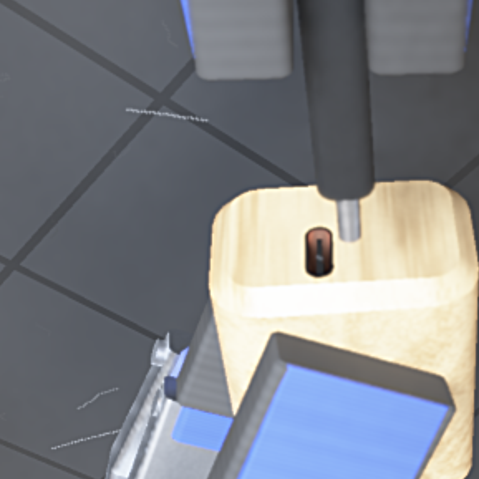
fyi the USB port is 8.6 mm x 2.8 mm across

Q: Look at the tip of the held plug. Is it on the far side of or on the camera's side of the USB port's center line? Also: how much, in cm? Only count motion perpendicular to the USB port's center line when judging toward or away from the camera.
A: 1.40 cm to the camera's side
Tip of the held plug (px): [349, 218]
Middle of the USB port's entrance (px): [319, 252]
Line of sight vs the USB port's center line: 47.3 degrees
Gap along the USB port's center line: 1.74 cm
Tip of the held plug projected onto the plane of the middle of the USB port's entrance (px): [357, 330]
